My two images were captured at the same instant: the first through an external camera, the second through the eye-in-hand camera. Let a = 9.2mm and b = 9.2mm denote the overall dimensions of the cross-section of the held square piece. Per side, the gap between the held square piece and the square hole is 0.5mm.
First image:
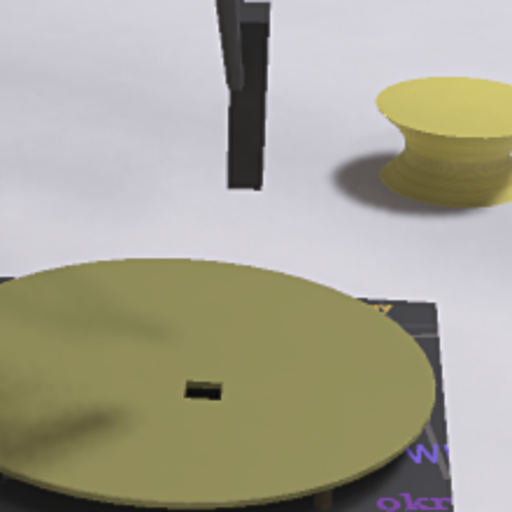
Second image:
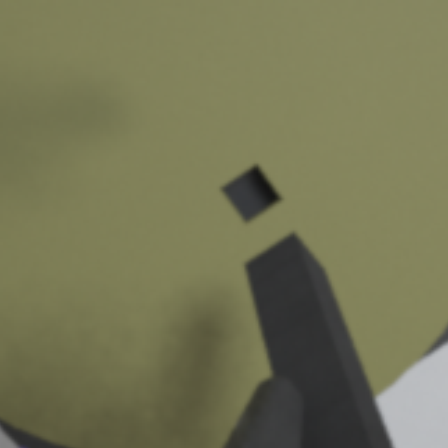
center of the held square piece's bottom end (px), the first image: (245, 179)
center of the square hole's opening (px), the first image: (203, 390)
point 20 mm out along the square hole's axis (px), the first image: (206, 325)
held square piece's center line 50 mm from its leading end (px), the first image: (250, 20)
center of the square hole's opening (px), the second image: (251, 194)
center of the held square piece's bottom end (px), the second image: (284, 265)
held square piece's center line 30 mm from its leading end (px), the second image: (328, 399)
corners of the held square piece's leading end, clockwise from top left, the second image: (243, 262), (293, 229), (324, 268), (275, 299)
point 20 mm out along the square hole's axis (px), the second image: (250, 220)
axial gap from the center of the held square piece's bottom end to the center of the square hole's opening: 63 mm
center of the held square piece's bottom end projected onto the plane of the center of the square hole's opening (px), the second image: (276, 168)
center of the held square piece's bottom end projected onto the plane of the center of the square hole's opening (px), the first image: (232, 389)
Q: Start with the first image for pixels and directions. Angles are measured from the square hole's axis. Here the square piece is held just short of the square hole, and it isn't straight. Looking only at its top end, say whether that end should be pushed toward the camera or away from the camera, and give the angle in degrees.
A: Away from the camera, 17°
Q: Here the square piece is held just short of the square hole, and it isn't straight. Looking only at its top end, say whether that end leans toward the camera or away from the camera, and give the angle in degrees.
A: Toward the camera, 17°
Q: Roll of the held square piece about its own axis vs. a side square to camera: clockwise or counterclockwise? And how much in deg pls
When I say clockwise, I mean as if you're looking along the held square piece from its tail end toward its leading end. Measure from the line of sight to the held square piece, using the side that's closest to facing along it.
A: Can't tell exactly from this view: somewhere between 7 deg clockwise and 24 deg counterclockwise. I'd look again from closer, or from another side.
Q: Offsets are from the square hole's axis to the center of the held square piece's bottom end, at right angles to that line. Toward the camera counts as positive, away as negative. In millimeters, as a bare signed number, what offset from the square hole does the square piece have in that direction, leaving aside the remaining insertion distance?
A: -2
